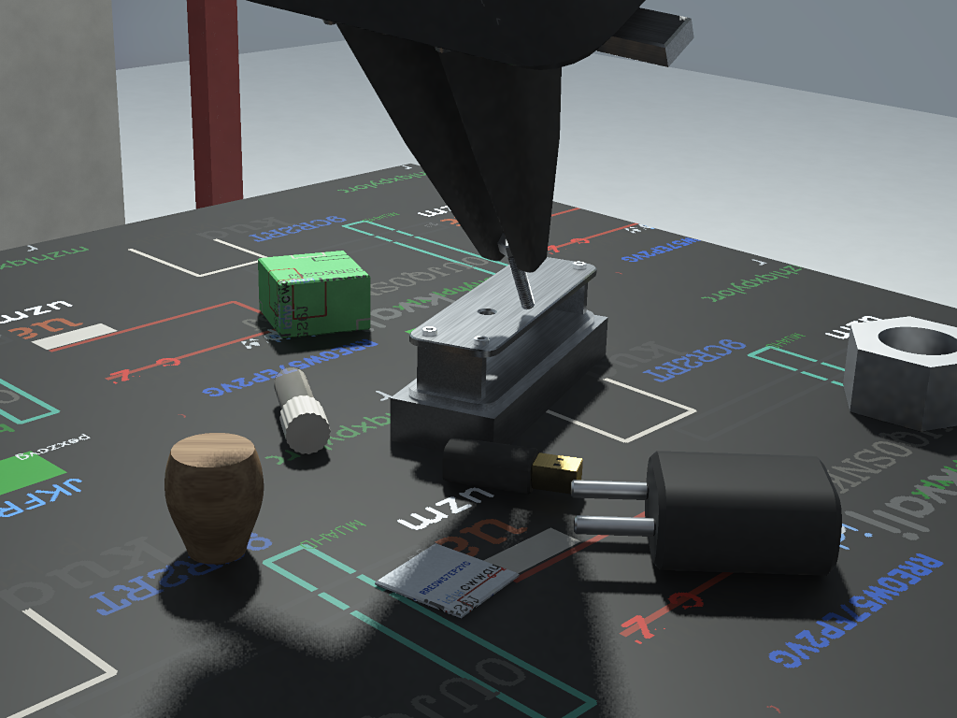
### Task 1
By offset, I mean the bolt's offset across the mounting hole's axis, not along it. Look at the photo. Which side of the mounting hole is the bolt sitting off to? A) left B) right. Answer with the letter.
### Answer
B

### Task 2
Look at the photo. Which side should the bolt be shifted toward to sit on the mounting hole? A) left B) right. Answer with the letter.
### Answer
A

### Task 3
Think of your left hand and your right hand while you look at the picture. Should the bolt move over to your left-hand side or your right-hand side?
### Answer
It should move over to the left-hand side.

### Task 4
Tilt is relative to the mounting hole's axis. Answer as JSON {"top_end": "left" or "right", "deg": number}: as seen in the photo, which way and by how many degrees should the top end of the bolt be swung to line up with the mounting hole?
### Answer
{"top_end": "right", "deg": 13}

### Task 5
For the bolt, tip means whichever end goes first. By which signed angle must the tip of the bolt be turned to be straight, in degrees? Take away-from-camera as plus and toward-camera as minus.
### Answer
-26°

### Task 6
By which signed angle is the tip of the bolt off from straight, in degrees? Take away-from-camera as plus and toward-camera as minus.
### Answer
+26°

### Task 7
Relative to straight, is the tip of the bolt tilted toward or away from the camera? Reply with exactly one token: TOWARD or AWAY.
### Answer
AWAY
